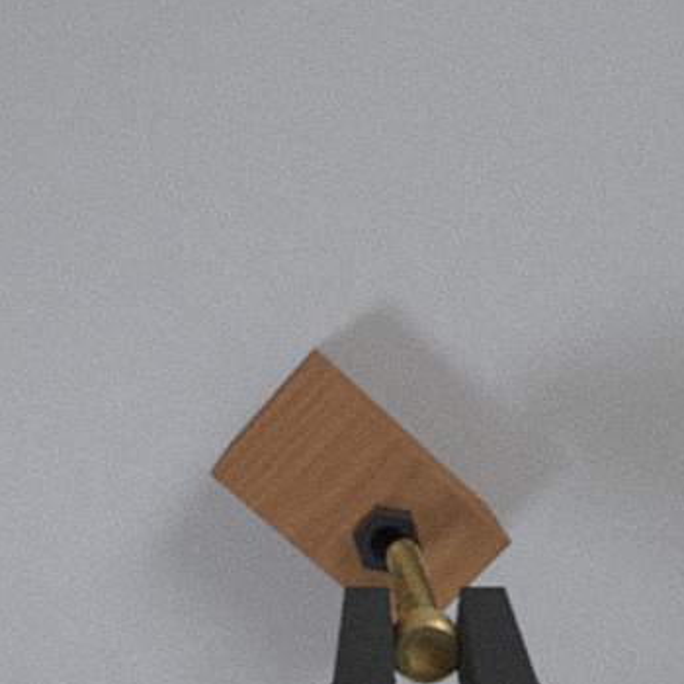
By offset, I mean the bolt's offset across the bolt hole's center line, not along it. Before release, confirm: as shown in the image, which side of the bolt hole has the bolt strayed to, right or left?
Right

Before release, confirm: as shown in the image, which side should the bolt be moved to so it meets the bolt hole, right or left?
Left

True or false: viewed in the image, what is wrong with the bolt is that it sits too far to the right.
True

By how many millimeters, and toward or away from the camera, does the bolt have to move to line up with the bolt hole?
2.3 mm toward the camera.
